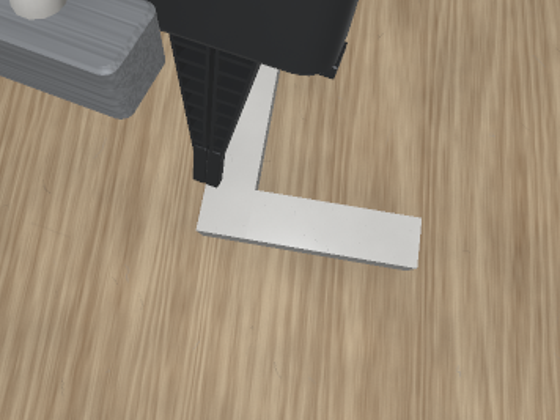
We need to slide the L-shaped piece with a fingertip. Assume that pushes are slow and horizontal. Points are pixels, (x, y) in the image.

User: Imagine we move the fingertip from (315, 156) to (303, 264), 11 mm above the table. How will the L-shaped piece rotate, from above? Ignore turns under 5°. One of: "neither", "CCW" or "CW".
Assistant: CW

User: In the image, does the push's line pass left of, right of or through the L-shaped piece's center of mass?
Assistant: Right of it

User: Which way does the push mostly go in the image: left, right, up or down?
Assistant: down
